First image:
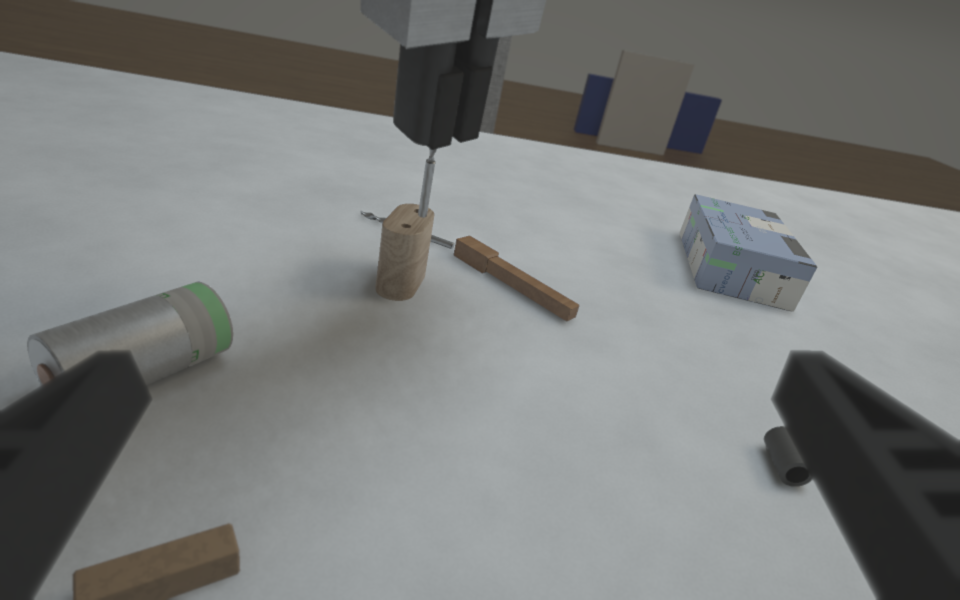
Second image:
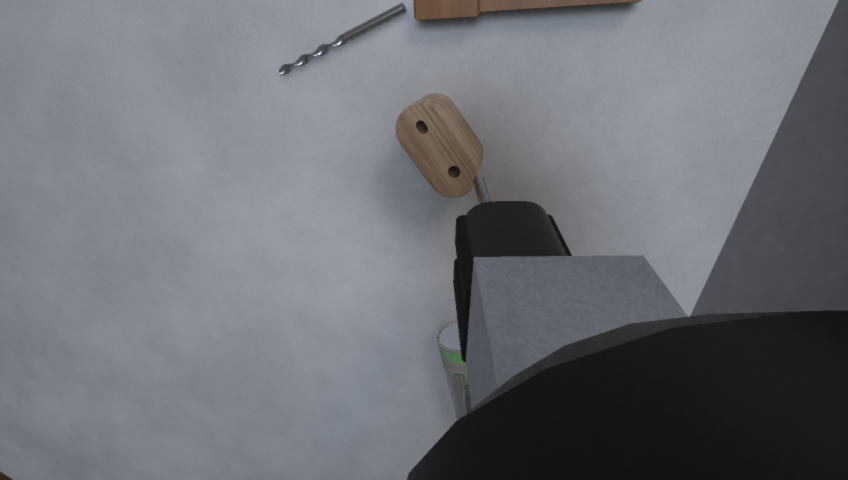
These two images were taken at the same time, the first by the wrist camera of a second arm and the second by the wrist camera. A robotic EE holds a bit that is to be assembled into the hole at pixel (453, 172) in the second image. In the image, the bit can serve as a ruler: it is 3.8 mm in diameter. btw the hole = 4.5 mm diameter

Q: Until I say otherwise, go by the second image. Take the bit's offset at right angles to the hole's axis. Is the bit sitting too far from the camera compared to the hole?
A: No
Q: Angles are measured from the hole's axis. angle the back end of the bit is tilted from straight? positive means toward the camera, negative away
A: -6°
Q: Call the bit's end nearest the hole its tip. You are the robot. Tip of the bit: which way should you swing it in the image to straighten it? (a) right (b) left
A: a
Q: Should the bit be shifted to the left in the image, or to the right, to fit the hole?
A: It should be shifted to the left.
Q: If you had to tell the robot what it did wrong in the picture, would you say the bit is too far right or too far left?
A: I'd say it's too far right.
